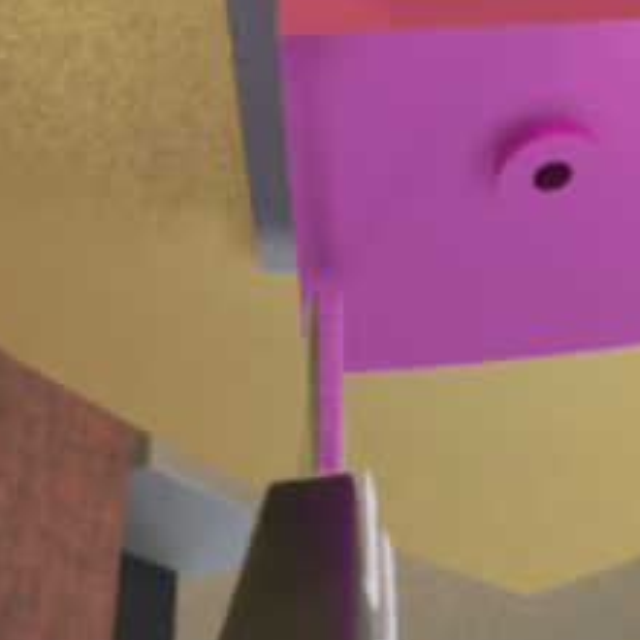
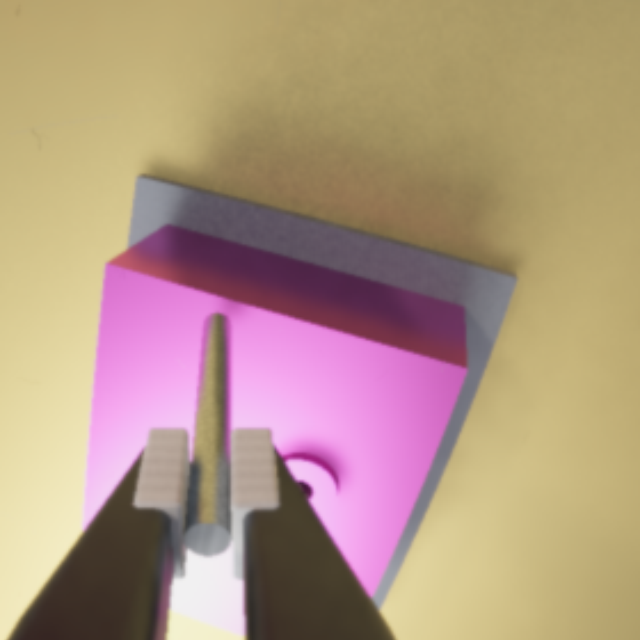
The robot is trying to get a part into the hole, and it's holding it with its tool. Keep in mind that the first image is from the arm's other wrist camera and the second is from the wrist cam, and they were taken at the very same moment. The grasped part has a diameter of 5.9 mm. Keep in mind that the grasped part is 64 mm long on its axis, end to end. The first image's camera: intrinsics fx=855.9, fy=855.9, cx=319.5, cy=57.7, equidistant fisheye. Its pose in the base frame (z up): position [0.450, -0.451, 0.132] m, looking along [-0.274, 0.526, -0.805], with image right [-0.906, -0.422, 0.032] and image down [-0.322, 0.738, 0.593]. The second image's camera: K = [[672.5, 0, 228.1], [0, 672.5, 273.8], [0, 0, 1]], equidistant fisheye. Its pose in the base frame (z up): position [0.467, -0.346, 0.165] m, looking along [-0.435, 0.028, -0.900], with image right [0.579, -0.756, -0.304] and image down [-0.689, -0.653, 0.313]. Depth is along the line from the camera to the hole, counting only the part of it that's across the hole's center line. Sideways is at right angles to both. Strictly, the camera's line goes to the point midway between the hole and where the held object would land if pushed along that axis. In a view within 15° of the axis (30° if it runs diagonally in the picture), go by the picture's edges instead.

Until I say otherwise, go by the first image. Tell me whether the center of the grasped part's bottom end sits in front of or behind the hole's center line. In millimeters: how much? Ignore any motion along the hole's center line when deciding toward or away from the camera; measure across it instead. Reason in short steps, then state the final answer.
The first image: tip at (325, 303), hole at (552, 176)
The second image: tip at (217, 325), hole at (300, 491)
Let g be the gap along the axis, d the offset away from the first image's camera, and s the offset to the right in the first image
s ≈ -39.0 mm
In the first image it looks 8.6 mm out along the axis: 0.73 g + 0.66 d + 0.14 s = 8.6
In the second image it looks -27.6 mm across the axis (right is positive): -0.98 d + 0.21 s = -27.6
Solving: g = 1.4 mm, d = 19.8 mm
=> 19.8 mm behind

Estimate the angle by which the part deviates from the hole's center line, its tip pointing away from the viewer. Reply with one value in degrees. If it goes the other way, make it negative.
18

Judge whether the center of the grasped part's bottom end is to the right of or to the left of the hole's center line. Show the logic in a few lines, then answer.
Tip at (325, 303), hole at (552, 176)
Gap along the axis ≈ 1.0 mm
Pushed straight in, it lands at (325, 298)
Its miss has a component of 245.8 px to the left
Scale that way ≈ 6.3 px/mm
Offset = 245.8 / 6.3 = 39.0 mm
=> left
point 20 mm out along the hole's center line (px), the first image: (585, 278)
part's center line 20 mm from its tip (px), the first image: (323, 380)
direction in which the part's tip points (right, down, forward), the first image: [0.02, -0.33, 0.94]
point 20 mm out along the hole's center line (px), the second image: (278, 547)
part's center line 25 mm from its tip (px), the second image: (214, 385)
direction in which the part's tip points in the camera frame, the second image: [0.00, -0.34, 0.94]
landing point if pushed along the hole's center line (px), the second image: (218, 323)
